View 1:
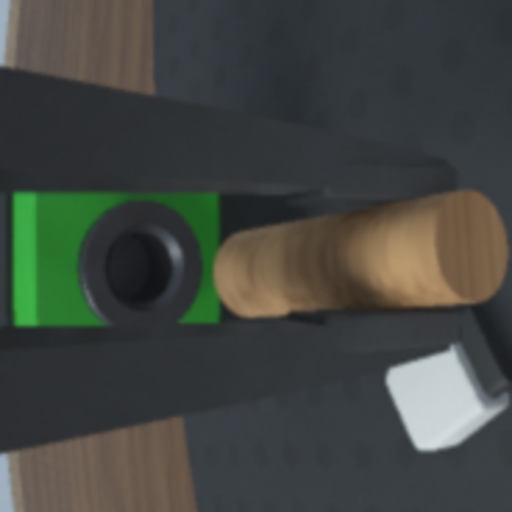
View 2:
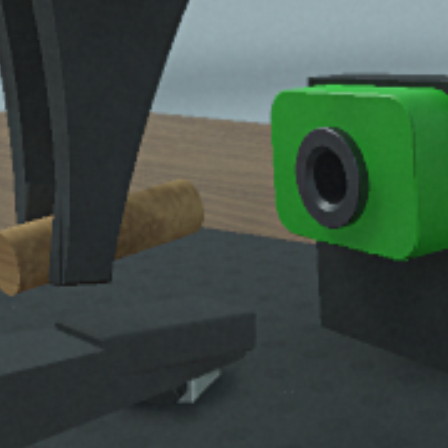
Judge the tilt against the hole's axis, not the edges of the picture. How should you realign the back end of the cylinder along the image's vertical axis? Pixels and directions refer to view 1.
Tilt it down
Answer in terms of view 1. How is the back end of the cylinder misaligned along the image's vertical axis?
Tilted up
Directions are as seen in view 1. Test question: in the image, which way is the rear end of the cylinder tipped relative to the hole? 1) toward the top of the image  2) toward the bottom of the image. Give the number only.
1
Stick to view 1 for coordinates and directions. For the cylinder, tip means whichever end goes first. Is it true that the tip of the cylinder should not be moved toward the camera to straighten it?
Yes
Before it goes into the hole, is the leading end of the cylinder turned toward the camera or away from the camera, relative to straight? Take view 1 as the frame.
toward
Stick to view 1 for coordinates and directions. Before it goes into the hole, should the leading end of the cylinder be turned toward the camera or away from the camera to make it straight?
away
